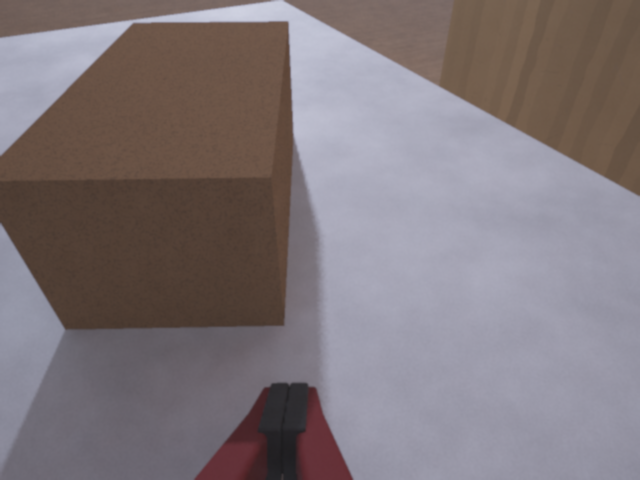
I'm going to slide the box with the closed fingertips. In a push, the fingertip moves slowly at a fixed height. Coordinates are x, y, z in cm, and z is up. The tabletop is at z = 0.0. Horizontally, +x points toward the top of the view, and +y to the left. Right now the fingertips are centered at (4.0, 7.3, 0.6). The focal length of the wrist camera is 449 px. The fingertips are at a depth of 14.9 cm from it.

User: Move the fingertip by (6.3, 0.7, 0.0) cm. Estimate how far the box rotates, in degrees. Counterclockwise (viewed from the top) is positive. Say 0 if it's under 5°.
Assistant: 7

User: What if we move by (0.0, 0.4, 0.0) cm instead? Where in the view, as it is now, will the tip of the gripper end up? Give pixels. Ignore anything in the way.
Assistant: (278, 403)
